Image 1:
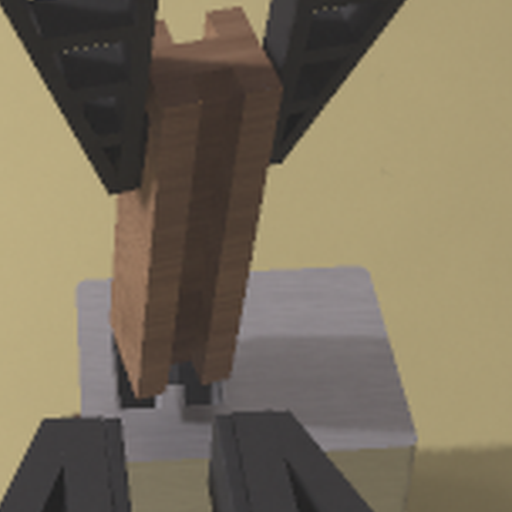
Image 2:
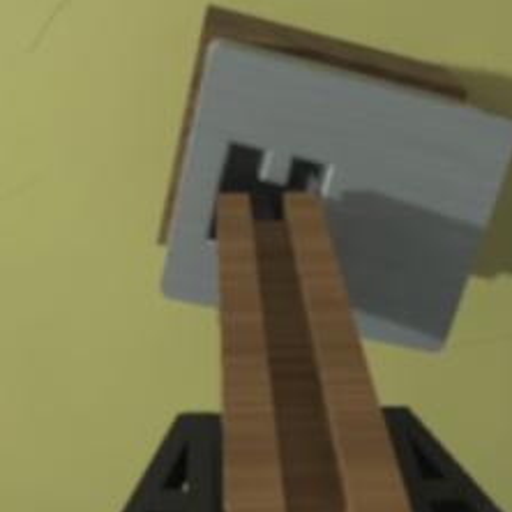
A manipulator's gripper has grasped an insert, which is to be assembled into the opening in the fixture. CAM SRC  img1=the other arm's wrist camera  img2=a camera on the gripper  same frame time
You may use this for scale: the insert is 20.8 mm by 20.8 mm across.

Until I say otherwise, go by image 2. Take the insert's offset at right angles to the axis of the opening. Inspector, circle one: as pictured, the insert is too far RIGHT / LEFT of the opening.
Left

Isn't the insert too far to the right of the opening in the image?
No

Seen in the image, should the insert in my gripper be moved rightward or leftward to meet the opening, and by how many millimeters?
Rightward, 1.3 mm

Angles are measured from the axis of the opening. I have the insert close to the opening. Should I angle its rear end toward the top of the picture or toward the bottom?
Top

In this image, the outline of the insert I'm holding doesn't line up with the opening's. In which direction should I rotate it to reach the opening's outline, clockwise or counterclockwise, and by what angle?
Clockwise, 13°.

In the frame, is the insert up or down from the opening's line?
It's down from the line in the frame.
